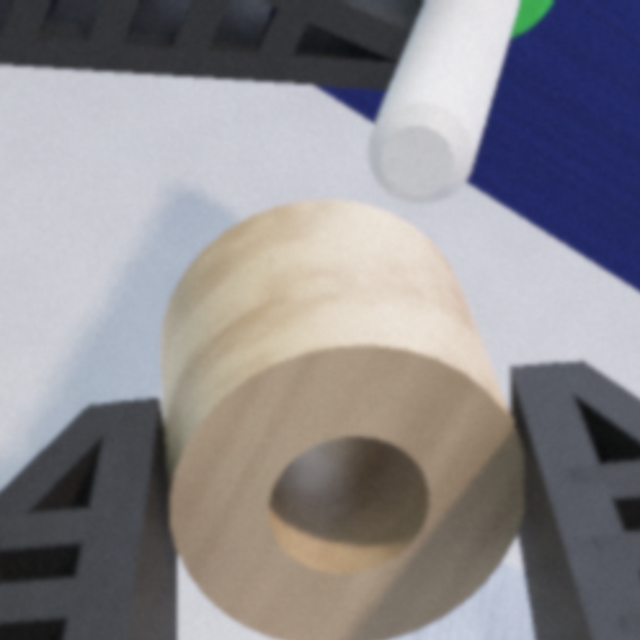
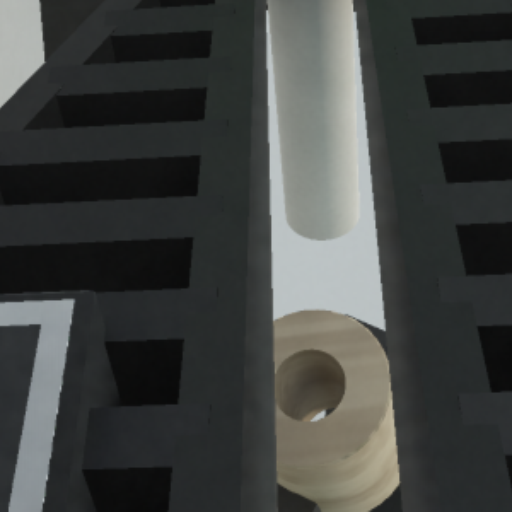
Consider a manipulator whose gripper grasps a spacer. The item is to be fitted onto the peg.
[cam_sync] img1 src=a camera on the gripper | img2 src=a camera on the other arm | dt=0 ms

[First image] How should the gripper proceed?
Swing the spacer's tail end 15.5 degrees left and 6.9 degrees to the far side, pivoting on its leading end. Move the spacer 2.5 mm right and 2.8 mm to the near side. Then push it straight on.

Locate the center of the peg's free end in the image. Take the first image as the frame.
(417, 161)

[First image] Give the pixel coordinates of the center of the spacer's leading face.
(314, 346)

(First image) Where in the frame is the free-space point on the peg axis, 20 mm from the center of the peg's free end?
(378, 273)

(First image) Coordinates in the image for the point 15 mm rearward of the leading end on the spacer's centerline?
(338, 457)

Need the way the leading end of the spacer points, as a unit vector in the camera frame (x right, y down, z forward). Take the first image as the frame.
[-0.07, -0.63, 0.77]

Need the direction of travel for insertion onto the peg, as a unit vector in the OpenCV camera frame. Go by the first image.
[0.22, -0.65, 0.73]

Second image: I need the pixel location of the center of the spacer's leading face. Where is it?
(308, 384)

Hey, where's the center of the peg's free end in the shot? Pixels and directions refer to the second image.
(322, 222)

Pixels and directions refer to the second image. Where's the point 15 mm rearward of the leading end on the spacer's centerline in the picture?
(329, 426)

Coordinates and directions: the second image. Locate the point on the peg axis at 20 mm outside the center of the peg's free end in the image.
(329, 331)

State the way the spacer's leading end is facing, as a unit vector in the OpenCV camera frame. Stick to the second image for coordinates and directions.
[-0.24, -0.63, -0.74]

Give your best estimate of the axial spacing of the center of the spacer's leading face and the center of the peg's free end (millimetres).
28.0

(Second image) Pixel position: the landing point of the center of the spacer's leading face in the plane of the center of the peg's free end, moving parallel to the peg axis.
(297, 235)

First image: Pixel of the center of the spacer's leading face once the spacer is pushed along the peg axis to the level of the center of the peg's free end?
(378, 180)

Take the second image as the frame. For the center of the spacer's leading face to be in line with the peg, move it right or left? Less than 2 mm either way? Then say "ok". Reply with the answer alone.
right

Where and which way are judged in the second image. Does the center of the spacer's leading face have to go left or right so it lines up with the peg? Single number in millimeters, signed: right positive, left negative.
+3.2

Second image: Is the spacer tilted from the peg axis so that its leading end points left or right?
left

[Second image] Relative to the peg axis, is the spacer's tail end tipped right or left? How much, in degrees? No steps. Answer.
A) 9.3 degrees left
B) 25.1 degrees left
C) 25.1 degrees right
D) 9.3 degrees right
D
